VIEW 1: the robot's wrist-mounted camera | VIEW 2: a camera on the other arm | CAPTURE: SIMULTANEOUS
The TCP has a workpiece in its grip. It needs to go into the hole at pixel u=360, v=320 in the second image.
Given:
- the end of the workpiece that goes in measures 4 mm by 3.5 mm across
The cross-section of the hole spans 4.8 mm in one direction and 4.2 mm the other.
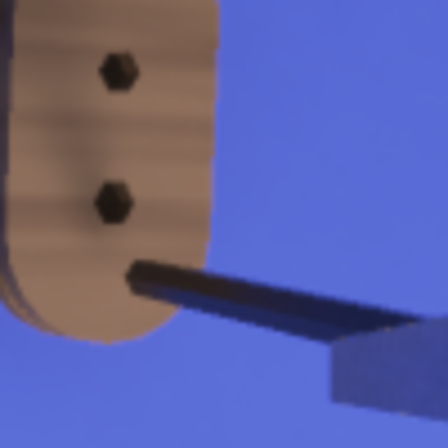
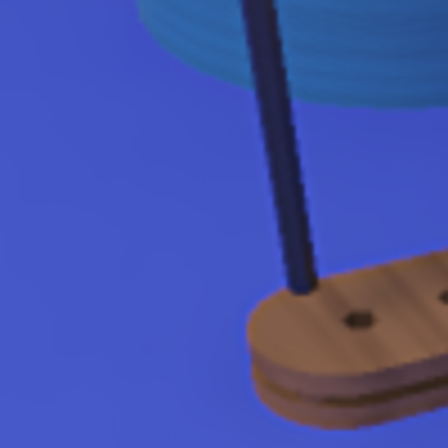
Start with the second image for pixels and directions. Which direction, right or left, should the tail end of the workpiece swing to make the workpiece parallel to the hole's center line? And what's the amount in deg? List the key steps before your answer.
Tip at (303, 289)
30 mm back along its center line: (264, 41)
If it were straight, that would be at (281, 50)
The difference has a component of 17.4 px left
At about 8.93 px/mm, that's 17.4 / 8.93 = 1.9 mm
Its tail end leans asin(1.9 / 30) = 4° that way, so its tip points right
Final answer: right, 4°

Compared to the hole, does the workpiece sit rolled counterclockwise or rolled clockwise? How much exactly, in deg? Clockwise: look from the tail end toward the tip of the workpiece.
Hard to tell from this view: probably between 24° clockwise and 7° counterclockwise. I'd look again from closer, or from another side.

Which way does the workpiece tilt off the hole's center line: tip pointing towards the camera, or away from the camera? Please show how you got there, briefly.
If it were straight, the workpiece would be seen about 60° from end-on
It's seen about 66° from end-on
Its tail end leans 66 - 60 = 6° away from the camera, so its tip points towards the camera
Final answer: towards

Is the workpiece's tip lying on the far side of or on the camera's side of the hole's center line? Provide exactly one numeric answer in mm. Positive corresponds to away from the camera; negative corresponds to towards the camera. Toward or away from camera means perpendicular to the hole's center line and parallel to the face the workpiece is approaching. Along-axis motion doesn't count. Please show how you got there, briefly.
The second image: tip at (303, 289), hole at (360, 320)
The first image: tip at (141, 277), hole at (114, 202)
Let g be the gap along the axis, d the offset away from the second image's camera, and s the offset to the right in the second image
s ≈ -6.7 mm
In the second image it looks 3.9 mm out along the axis: 0.86 g + 0.51 d + 0.01 s = 3.9
In the first image it looks 3.1 mm out along the axis: 0.47 g - 0.83 d + 0.29 s = 3.1
Solving: g = 6.2 mm, d = -2.6 mm
Final answer: -2.6
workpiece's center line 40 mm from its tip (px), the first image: (339, 322)
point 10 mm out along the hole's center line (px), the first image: (163, 204)
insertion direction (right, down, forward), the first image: [-0.60, -0.14, 0.79]
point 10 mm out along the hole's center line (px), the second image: (355, 248)
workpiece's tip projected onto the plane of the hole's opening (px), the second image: (307, 333)
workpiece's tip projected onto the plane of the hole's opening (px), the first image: (112, 273)

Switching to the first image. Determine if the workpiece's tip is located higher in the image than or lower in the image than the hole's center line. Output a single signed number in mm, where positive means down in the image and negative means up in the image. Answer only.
7.2

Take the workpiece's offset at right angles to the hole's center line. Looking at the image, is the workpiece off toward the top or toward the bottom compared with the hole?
It's off toward the bottom of the image.

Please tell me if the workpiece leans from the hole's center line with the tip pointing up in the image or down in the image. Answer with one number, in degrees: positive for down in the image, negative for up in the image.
-2
